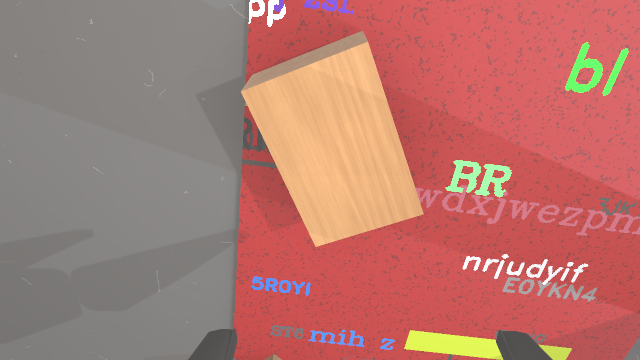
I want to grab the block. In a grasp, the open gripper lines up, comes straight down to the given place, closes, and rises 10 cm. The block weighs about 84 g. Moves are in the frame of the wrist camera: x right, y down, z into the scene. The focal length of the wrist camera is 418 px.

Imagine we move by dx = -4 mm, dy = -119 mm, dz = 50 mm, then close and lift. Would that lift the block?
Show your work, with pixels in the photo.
Open fingertips: [250, 4] and [434, 1]
Their height above the table: 13 mm
Way in: clear.
Between the pads: nothing. They close 10 mm to the side of it.
Answer: No
